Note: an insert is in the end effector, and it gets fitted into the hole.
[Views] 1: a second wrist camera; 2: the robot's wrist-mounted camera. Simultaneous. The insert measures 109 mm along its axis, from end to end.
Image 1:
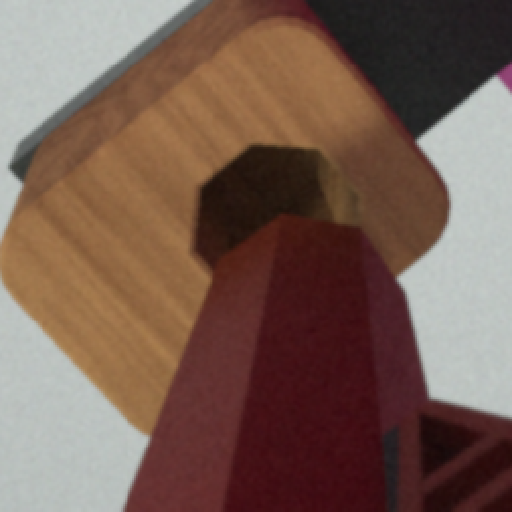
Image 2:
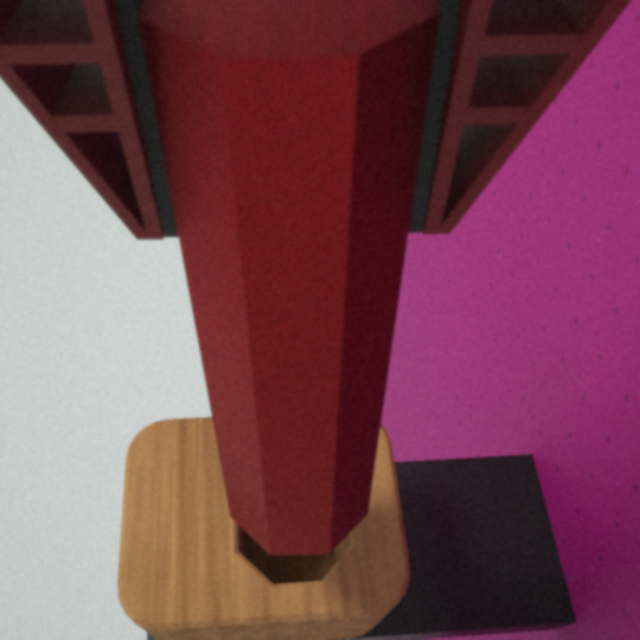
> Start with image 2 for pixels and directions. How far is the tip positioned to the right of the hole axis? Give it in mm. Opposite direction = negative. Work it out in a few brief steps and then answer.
Tip at [298, 489], hole at [293, 522]
Gap along the axis ≈ 35.6 mm
Pushed straight in, it lands at [294, 529]
Its miss has a component of 0.7 px right
Scale that way ≈ 3.67 px/mm
Offset = 0.7 / 3.67 = 0.2 mm
Answer: 0.2

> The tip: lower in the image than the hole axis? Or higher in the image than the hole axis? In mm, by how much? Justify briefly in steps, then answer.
Tip at [298, 489], hole at [293, 522]
Gap along the axis ≈ 35.6 mm
Pushed straight in, it lands at [294, 529]
Its miss has a component of 6.3 px toward the bottom of the picture
Scale that way ≈ 3.72 px/mm
Offset = 6.3 / 3.72 = 1.7 mm
Answer: 1.7 mm lower

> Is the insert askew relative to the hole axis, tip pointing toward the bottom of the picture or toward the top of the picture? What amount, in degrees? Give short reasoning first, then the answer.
Tip at [298, 489]
50 mm back along its center line: [295, 347]
If it were straight, that would be at [308, 396]
The difference has a component of 52.3 px toward the top of the picture
At about 5.36 px/mm, that's 52.3 / 5.36 = 9.8 mm
Its tail end leans asin(9.8 / 50) = 11° that way, so its tip points toward the bottom of the picture
Answer: 11 degrees down

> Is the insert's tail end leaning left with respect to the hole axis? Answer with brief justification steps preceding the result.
Tip at [298, 489]
50 mm back along its center line: [295, 347]
If it were straight, that would be at [308, 396]
The difference has a component of 12.4 px left
At about 5.99 px/mm, that's 12.4 / 5.99 = 2.1 mm
Its tail end leans asin(2.1 / 50) = 2° that way, so its tip points right
Answer: Yes
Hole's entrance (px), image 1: [277, 225]
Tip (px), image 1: [306, 314]
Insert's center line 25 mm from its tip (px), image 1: [301, 371]
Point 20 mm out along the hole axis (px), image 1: [288, 267]
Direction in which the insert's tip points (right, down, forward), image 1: [0.03, -0.01, 1.00]
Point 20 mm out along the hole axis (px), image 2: [295, 501]
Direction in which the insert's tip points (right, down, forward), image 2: [0.01, 0.68, 0.74]
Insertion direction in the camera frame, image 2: [-0.03, 0.52, 0.85]
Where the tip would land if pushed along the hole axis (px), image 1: [283, 231]
